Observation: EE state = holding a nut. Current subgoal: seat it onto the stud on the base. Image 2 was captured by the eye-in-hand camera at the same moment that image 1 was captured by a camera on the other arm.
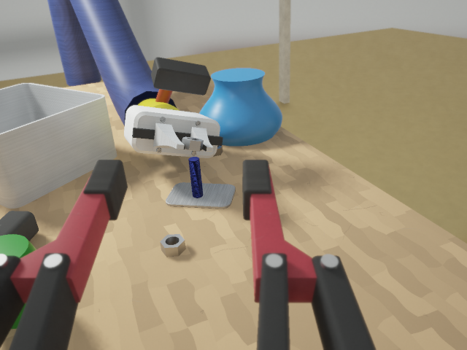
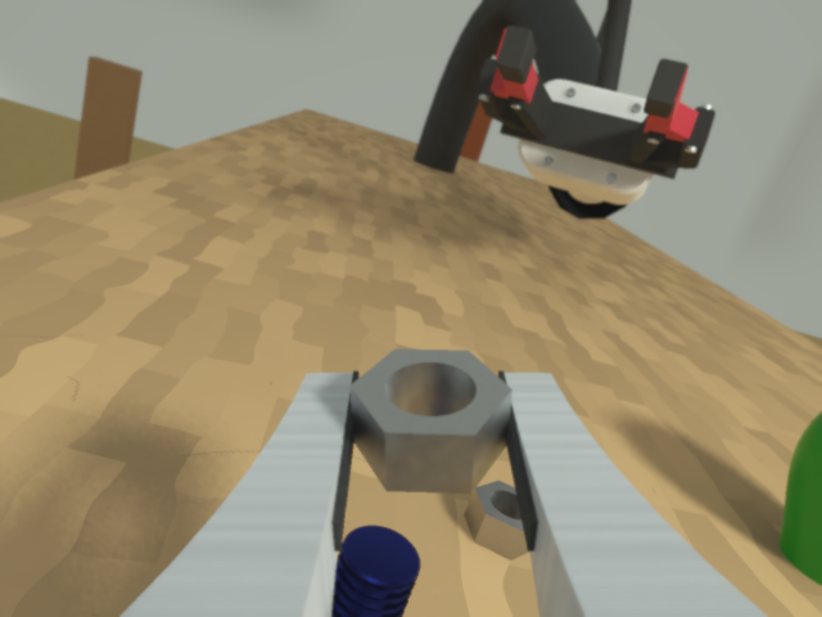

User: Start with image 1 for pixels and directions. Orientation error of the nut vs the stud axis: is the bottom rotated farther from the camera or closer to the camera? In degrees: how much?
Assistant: Closer, 13 deg
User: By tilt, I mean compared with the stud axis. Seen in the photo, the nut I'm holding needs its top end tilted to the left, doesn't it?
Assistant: Yes
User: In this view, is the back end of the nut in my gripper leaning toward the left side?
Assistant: No
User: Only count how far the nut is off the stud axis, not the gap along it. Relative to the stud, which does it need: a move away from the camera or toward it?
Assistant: away
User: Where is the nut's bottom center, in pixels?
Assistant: (191, 148)
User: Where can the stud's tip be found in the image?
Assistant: (193, 158)
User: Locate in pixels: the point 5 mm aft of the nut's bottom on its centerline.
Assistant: (192, 143)
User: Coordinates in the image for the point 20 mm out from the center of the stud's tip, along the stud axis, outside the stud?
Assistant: (191, 137)
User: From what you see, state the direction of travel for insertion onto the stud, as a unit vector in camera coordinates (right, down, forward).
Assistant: [0.05, 0.89, 0.46]
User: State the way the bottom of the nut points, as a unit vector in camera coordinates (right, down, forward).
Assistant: [-0.16, 0.96, 0.21]
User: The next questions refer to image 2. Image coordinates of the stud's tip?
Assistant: (382, 552)
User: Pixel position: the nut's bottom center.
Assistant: (429, 445)
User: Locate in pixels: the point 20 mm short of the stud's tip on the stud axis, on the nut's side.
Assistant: (433, 407)
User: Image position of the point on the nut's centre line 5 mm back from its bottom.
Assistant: (430, 412)
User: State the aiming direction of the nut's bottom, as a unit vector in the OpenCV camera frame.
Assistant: [0.00, 0.88, 0.48]
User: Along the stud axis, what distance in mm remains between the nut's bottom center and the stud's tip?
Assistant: 12 mm
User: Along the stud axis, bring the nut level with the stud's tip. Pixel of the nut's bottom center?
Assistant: (400, 524)
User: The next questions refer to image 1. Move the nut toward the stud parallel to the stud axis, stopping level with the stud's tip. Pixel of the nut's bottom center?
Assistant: (193, 161)
